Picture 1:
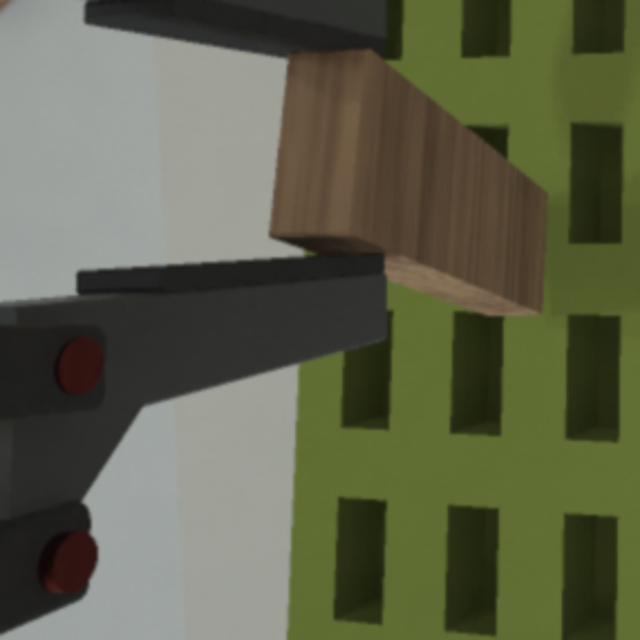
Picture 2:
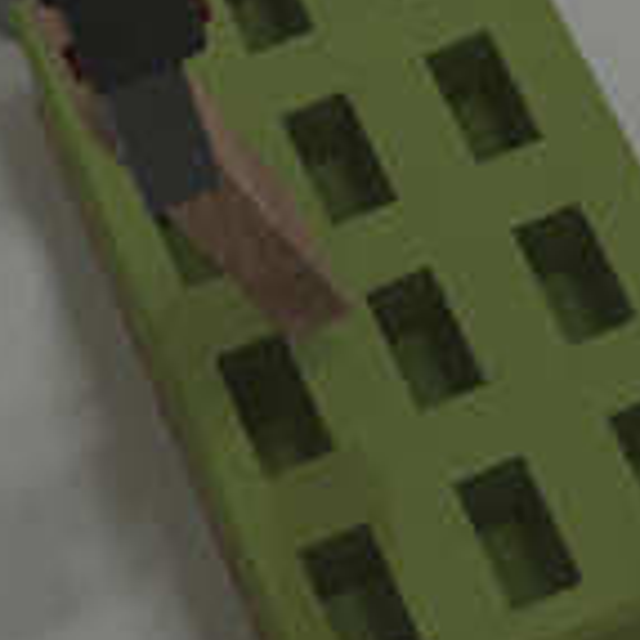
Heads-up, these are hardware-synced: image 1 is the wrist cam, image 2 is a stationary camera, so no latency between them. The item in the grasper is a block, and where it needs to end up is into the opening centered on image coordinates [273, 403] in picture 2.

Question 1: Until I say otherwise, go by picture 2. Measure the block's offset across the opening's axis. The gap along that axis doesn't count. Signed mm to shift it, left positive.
9 mm
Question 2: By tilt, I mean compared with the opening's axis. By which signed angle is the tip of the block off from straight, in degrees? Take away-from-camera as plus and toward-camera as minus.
+12°
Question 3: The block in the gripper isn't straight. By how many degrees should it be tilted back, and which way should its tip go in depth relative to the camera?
12°, tip toward the camera
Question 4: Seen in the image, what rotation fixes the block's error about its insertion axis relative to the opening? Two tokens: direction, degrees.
clockwise 2
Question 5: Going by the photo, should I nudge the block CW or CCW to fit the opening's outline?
Nudge it 2° CW.
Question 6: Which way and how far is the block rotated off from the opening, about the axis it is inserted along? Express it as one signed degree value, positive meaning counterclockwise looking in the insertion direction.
+2°
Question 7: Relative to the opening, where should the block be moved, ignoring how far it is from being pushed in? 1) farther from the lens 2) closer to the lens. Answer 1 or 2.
2
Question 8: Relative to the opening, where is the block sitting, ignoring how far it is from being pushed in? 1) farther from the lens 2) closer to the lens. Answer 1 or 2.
1
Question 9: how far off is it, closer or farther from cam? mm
farther, 13 mm
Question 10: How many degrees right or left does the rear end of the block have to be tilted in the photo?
10° right.
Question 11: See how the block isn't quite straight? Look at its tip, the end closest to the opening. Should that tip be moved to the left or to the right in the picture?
Left
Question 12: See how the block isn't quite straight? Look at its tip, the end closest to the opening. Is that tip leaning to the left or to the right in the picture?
Right
